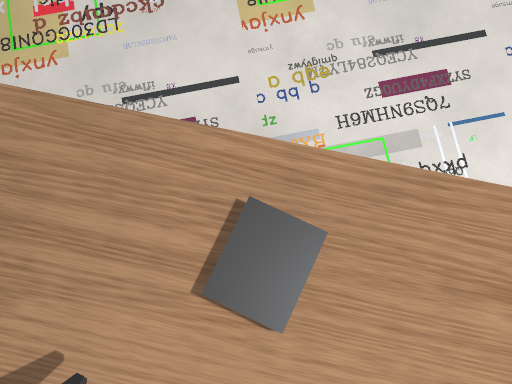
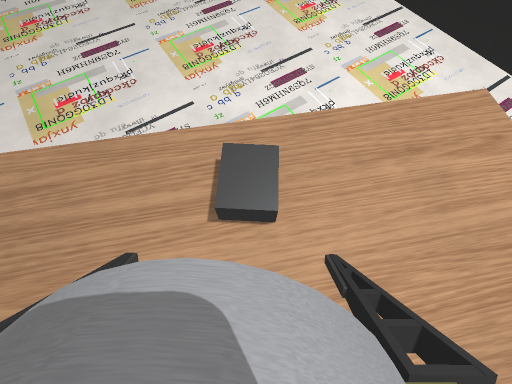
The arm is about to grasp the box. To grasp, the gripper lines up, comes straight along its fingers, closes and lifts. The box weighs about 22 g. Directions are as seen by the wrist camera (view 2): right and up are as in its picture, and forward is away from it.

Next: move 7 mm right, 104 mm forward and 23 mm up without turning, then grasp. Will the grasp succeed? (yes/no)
yes

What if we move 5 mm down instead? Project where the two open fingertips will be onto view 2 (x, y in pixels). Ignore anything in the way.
[138, 266] and [324, 268]

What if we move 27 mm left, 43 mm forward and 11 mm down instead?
[126, 256] and [263, 258]

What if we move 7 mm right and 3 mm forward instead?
[156, 255] and [337, 256]

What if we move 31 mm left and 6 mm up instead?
[70, 244] and [257, 246]

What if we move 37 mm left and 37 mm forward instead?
[105, 241] and [247, 242]

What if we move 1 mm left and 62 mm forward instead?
[177, 234] and [300, 235]

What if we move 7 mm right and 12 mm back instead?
[141, 264] and [349, 266]
